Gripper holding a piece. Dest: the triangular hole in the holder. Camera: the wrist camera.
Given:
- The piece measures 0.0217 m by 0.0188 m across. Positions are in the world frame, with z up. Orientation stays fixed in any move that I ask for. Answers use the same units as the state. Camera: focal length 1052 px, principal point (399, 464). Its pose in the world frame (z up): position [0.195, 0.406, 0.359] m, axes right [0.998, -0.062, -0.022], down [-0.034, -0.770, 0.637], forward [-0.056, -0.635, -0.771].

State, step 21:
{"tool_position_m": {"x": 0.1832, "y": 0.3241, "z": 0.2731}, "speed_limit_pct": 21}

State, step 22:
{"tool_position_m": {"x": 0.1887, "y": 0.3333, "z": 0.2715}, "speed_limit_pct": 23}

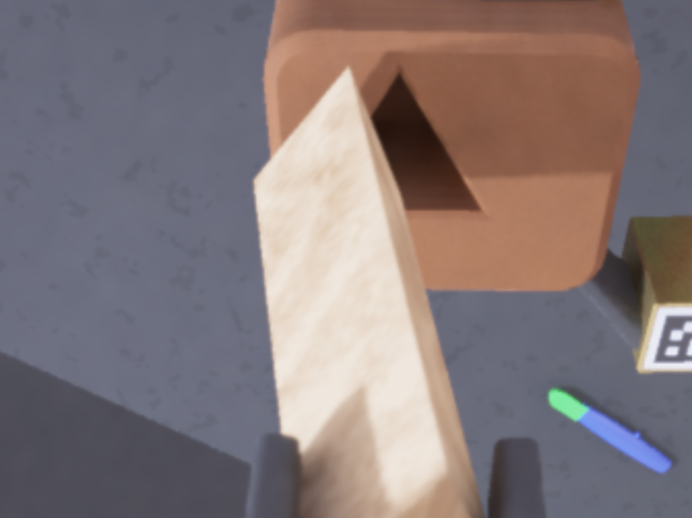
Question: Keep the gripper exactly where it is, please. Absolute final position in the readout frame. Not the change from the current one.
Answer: {"x": 0.1887, "y": 0.3333, "z": 0.2715}

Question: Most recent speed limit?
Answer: 23%

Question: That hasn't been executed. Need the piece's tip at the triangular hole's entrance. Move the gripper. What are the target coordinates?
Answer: {"x": 0.1973, "y": 0.3272, "z": 0.2661}
